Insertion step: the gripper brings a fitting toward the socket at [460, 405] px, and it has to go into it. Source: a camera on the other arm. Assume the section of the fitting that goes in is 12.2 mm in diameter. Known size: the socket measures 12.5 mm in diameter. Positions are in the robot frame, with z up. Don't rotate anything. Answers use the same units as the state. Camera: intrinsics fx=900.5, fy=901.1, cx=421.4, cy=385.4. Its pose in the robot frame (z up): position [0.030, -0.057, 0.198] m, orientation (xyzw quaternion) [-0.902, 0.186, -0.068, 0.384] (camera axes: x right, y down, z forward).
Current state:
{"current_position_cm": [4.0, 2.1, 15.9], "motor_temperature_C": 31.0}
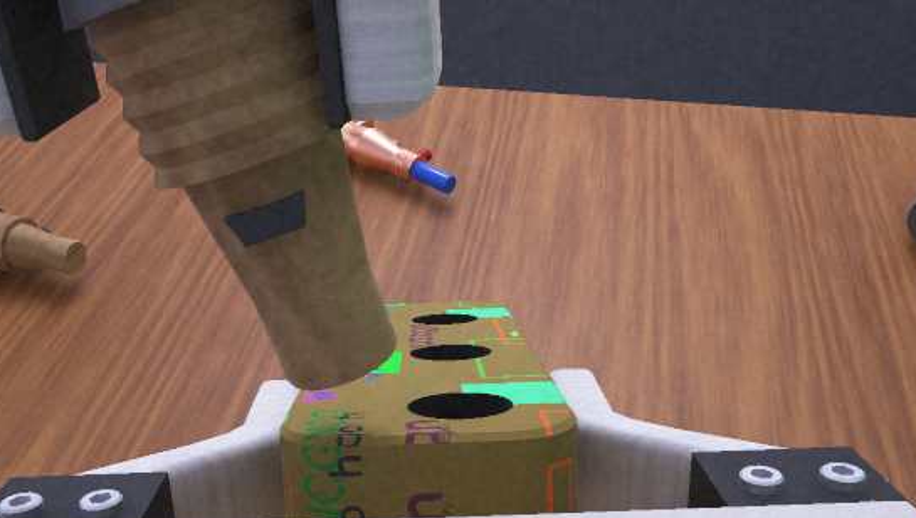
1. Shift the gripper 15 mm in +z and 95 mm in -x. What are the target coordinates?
[-5.5, 2.1, 17.4]
